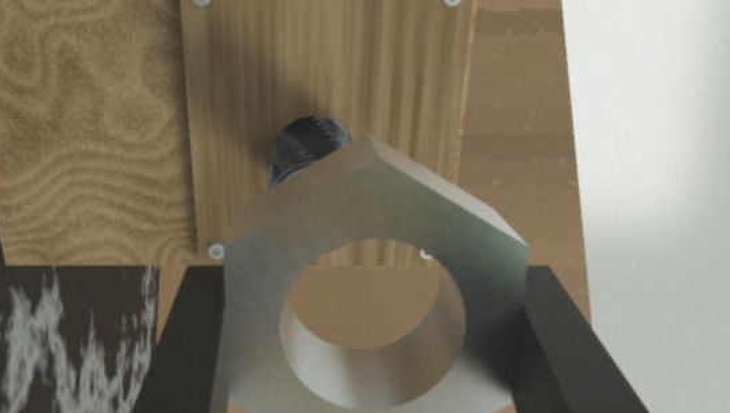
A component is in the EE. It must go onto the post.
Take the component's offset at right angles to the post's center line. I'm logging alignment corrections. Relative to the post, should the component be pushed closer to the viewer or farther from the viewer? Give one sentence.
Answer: It should be pushed farther from the viewer.

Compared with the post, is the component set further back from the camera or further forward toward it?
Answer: Further forward

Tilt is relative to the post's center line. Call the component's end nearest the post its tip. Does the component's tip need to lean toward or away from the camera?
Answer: It needs to lean toward the camera.

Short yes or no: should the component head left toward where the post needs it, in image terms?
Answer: Yes

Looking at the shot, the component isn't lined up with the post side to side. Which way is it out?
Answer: Right

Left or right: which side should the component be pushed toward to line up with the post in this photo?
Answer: left
